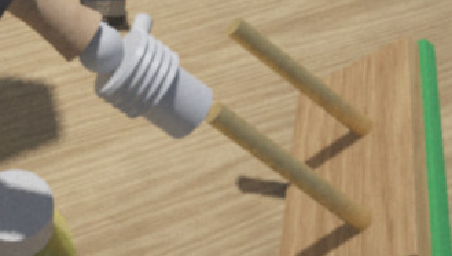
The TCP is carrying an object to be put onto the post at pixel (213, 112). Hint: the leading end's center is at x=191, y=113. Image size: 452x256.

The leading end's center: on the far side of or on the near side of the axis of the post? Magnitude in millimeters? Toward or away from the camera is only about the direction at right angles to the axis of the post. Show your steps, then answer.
Leading end at x=191, y=113, post at x=213, y=112
Gap along the axis ≈ 14.2 mm
Pushed straight on, it lands at x=230, y=141
Its miss has a component of 32.0 px to the near side
Scale that way ≈ 1.6 px/mm
Offset = 32.0 / 1.6 = 20.0 mm
=> Near side, 20.0 mm

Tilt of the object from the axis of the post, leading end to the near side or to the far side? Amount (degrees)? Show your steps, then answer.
If it were straight, the object would be seen about 66° from end-on
It's seen about 63° from end-on
Its back end leans 66 - 63 = 3° to the near side, so its leading end points to the far side
=> Far side, 3°

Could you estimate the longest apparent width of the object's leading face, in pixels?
62 px

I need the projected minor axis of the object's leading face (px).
28 px

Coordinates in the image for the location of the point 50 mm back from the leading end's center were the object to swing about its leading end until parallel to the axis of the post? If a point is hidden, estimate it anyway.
x=38, y=3

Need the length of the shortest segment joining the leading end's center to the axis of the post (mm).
20.4 mm
